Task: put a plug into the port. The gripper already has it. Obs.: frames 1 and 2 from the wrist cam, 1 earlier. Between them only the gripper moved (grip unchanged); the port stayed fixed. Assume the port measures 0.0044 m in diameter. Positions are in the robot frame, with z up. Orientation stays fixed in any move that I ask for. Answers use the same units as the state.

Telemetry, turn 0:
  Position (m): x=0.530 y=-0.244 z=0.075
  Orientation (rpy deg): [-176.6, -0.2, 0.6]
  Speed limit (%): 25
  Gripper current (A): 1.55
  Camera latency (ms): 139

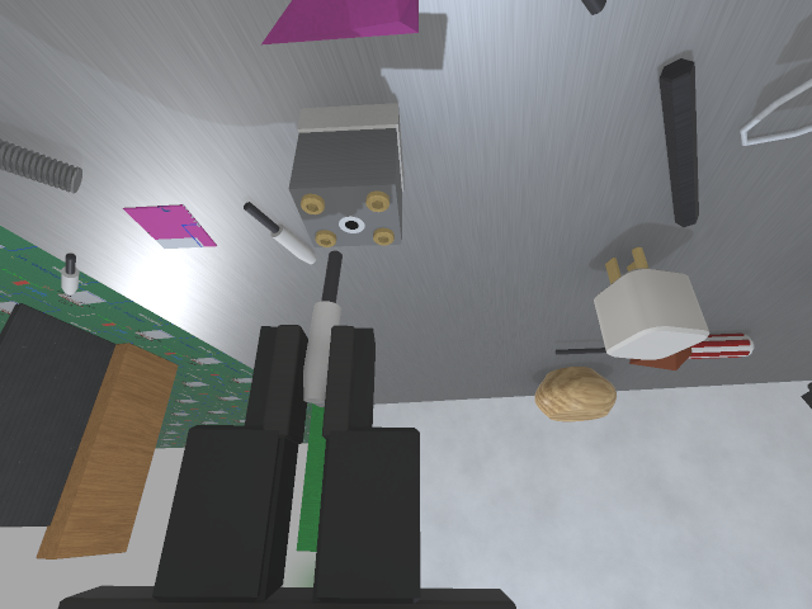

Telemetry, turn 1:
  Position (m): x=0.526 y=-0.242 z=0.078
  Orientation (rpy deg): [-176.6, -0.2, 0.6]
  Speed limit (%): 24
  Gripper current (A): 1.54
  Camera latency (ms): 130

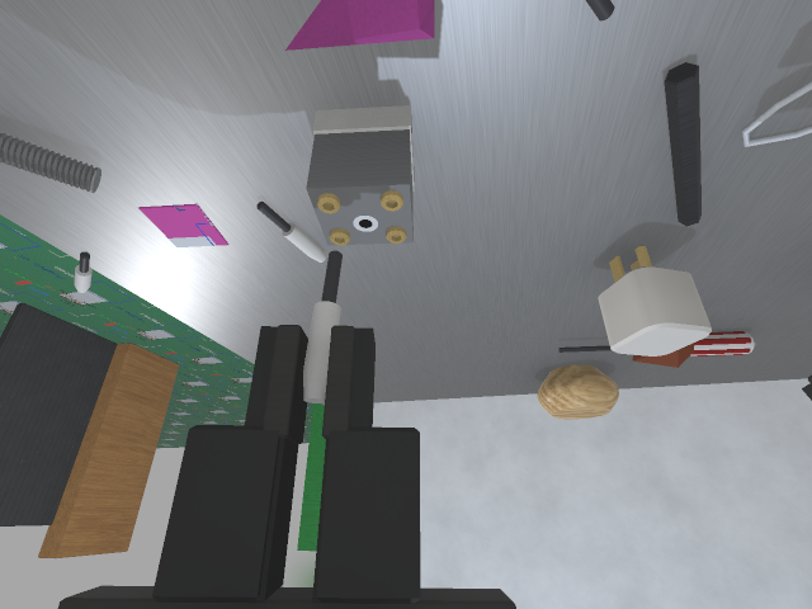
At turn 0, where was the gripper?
x=0.530 y=-0.244 z=0.075
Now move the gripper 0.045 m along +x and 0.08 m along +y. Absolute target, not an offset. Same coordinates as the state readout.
x=0.571 y=-0.162 z=0.078
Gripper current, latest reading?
1.54 A
